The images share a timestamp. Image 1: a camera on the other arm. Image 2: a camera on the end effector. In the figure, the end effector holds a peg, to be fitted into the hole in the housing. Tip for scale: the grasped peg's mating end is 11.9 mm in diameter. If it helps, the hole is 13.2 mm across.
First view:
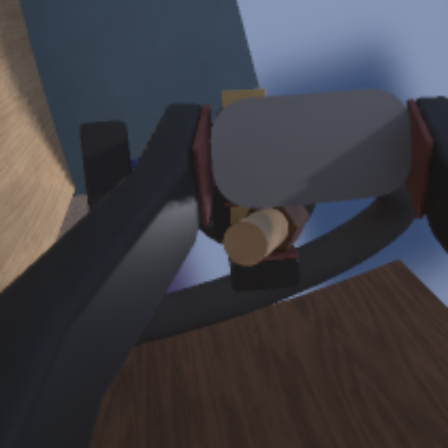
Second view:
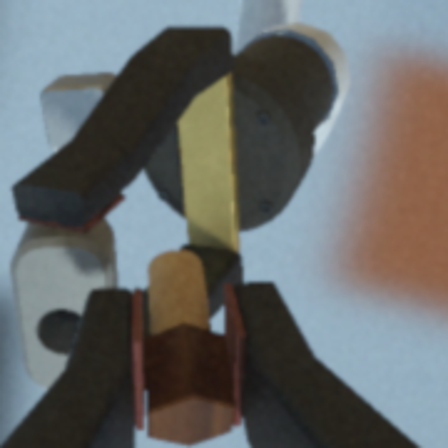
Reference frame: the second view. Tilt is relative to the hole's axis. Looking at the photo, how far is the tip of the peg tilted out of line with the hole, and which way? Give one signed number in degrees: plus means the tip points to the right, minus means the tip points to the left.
-4°

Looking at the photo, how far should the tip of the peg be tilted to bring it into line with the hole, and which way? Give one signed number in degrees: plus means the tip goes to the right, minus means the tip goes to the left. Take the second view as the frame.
4°

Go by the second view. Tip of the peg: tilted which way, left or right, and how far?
4° to the left

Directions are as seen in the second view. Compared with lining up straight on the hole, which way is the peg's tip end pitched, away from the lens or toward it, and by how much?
Toward the lens, 19°

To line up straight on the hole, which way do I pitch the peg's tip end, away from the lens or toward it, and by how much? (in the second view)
Away from the lens, 19°

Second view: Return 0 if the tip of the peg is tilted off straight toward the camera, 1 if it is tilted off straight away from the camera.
0

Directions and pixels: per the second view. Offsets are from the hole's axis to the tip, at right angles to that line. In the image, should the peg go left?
Yes

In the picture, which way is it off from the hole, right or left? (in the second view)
right

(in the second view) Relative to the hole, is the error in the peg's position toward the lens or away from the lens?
Toward the lens
